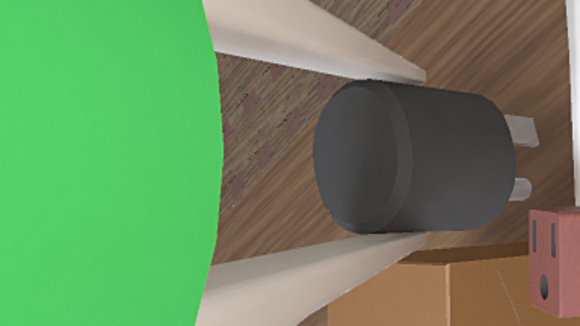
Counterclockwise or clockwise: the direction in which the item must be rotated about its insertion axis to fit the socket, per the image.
clockwise

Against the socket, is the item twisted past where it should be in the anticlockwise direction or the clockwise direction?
anticlockwise

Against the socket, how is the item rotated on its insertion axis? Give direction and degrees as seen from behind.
Anticlockwise 19°

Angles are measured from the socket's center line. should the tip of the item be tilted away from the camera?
no

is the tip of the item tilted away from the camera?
yes

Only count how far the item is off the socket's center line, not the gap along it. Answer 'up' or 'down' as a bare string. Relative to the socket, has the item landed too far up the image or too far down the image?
up

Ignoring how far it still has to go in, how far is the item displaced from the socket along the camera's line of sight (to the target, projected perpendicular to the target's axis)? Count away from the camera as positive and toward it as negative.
-3 mm
